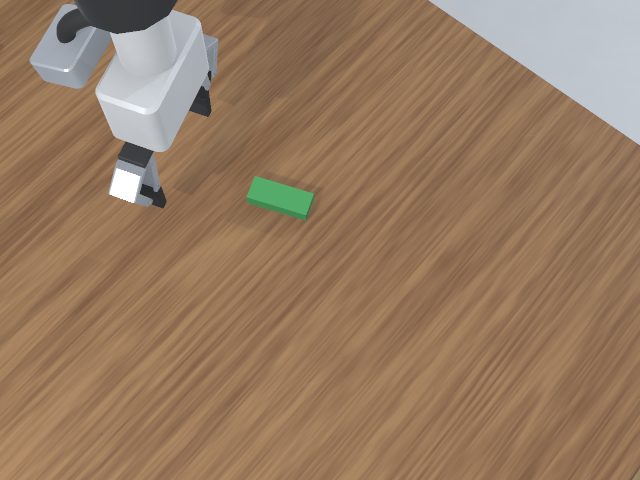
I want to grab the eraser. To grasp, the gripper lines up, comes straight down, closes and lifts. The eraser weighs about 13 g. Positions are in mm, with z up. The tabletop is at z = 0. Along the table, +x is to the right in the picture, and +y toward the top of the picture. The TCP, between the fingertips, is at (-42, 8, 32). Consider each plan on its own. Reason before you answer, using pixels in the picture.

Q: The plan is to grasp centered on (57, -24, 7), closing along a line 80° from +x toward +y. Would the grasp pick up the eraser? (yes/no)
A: Open fingertips: (278, 245) and (297, 156)
Their height above the table: 7 mm
Way in: clear.
The fingers overlap it by 6 mm from their tips.
Width at the pads: 25 mm
Once gripped, the pads press on it head-on.
Weight: about 13 g
Center of mass: (280, 198), 7 mm horizontally from the middle of where it's gripped
The pads can hold that.
Answer: yes

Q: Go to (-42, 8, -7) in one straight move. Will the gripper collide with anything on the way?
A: Path of the gripper's tip: (178, 155) to (184, 174)
Height above the table: 32 mm to -7 mm
After 33 mm, a finger hits the table at (193, 128).
Answer: Yes.

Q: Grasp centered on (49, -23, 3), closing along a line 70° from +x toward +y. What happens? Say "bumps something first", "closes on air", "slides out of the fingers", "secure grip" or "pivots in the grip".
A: Open fingertips: (261, 243) and (296, 159)
Their height above the table: 3 mm
Way in: clear.
The fingers overlap it by 10 mm from their tips.
Width at the pads: 22 mm
Once gripped, the pads press on it head-on.
Weight: about 13 g
Center of mass: (280, 198), 1 mm horizontally from the middle of where it's gripped
The pads can hold that.
Answer: secure grip

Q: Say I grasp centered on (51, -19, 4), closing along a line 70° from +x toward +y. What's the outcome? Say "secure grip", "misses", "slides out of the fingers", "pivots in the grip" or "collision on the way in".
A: Open fingertips: (263, 239) and (299, 155)
Their height above the table: 4 mm
Way in: clear.
The fingers overlap it by 9 mm from their tips.
Width at the pads: 22 mm
Once gripped, the pads press on it head-on.
Weight: about 13 g
Center of mass: (280, 198), 0 mm horizontally from the middle of where it's gripped
The pads can hold that.
Answer: secure grip

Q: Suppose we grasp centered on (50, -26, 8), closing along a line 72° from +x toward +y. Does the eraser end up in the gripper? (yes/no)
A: Open fingertips: (263, 244) and (295, 158)
Their height above the table: 8 mm
Way in: clear.
The fingers overlap it by 5 mm from their tips.
Width at the pads: 22 mm
Once gripped, the pads press on it head-on.
Weight: about 13 g
Center of mass: (280, 198), 1 mm horizontally from the middle of where it's gripped
The pads can hold that.
Answer: yes

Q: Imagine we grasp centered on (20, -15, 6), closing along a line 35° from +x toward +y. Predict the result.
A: Open fingertips: (205, 217) and (288, 166)
Their height above the table: 6 mm
Way in: clear.
The fingers overlap it by 7 mm from their tips.
They meet a corner or a slope.
That's too steep for friction to hold.
Answer: It slips out as the fingers close.

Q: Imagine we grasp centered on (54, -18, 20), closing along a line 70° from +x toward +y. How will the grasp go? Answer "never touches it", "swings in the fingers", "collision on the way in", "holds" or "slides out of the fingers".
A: Open fingertips: (265, 231) and (301, 146)
Their height above the table: 20 mm
Way in: clear.
Between the pads: nothing. They close 8 mm short of it.
Answer: never touches it

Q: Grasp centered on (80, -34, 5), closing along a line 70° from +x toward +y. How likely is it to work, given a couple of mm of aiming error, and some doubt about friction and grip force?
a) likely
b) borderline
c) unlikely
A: Open fingertips: (294, 254) and (329, 169)
Their height above the table: 5 mm
Way in: clear.
The fingers overlap it by 7 mm from their tips.
Width at the pads: 22 mm
Once gripped, the pads press on it head-on.
Weight: about 13 g
Center of mass: (280, 198), 27 mm horizontally from the middle of where it's gripped
The pads can hold that.
Answer: a
